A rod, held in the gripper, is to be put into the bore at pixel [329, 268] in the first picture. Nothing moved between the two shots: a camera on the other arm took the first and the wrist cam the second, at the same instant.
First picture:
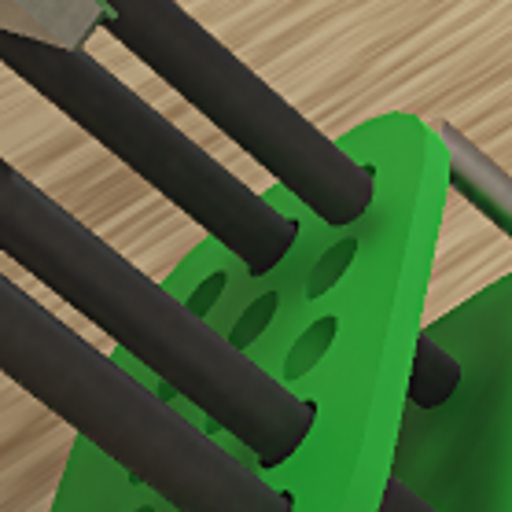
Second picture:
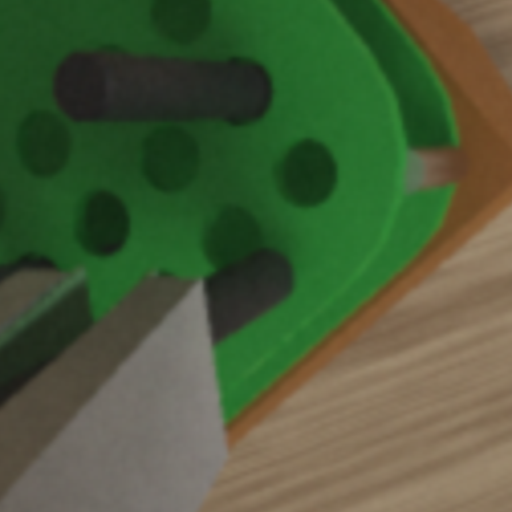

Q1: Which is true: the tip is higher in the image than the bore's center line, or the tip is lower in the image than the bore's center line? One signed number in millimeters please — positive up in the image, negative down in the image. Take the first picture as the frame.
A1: 6.2
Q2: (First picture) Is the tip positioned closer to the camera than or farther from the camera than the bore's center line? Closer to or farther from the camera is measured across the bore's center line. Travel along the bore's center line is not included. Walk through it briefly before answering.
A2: The first picture: tip at (354, 204), bore at (329, 268)
The second picture: tip at (269, 276), bore at (231, 239)
Let g be the gap along the axis, d the offset away from the first picture's camera, and s the offset downward in the first picture
s ≈ -6.2 mm
In the first picture it looks 2.1 mm out along the axis: 0.93 g + 0.36 d = 2.1
In the second picture it looks 4.6 mm across the axis (down is positive): -0.9 d - 0.43 s = 4.6
Solving: g = 3.1 mm, d = -2.1 mm
Answer: closer
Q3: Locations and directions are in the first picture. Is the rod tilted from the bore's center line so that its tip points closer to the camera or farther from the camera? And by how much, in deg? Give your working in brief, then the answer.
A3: If it were straight, the rod would be seen about 69° from end-on
It's seen about 64° from end-on
Its tail end leans 69 - 64 = 5° closer to the camera, so its tip points farther from the camera
Answer: 5° farther
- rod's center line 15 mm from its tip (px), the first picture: (246, 109)
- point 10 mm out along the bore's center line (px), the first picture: (255, 205)
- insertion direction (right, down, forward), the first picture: [0.73, 0.63, 0.27]
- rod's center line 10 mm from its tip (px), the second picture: (236, 295)
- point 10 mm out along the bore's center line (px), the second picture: (196, 247)
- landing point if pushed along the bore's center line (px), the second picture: (279, 273)
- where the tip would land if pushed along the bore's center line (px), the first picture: (377, 223)
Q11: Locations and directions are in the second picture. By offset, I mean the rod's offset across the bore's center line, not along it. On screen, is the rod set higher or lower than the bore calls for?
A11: lower
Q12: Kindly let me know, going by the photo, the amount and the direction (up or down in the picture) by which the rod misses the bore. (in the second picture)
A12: Down, 4.8 mm
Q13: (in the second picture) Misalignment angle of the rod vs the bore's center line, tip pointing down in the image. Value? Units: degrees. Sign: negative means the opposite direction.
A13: -5
